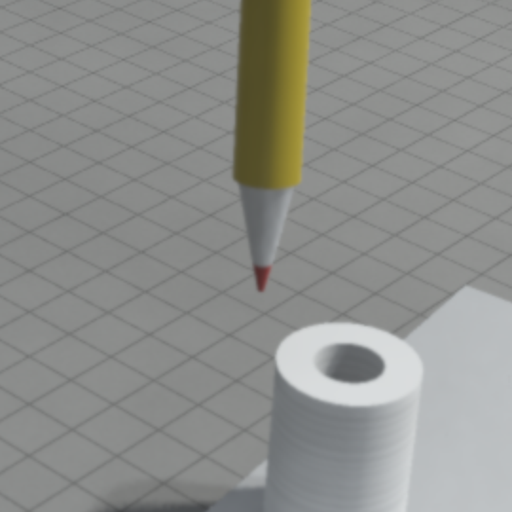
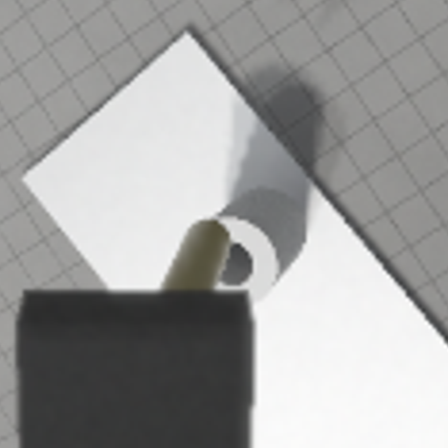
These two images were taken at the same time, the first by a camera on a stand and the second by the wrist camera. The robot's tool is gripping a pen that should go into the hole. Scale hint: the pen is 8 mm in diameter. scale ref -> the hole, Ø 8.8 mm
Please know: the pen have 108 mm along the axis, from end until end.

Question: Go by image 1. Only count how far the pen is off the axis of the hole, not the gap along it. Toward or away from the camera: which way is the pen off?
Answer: Toward the camera
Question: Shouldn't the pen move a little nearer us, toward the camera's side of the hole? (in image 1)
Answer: No
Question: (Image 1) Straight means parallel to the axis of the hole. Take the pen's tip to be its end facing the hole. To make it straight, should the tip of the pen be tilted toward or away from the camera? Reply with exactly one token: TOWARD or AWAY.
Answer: AWAY
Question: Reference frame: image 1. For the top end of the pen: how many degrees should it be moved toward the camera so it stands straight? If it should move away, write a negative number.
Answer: +10°
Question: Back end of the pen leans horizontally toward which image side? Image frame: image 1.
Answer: Left
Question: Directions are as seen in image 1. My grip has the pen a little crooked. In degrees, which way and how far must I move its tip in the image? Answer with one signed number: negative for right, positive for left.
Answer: 2°
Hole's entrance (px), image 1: (349,363)
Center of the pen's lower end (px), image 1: (260,290)
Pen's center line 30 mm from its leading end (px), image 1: (273,45)
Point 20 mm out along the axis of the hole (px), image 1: (363,220)
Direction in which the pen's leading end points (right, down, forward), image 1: [-0.03, 0.96, 0.29]
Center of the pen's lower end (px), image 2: (217,218)
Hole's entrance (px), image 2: (230,264)
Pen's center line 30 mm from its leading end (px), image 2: (195,271)
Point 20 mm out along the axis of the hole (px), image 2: (199,295)
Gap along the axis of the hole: 11 mm
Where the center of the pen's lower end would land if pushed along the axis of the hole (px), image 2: (234,203)
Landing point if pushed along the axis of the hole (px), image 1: (254,369)
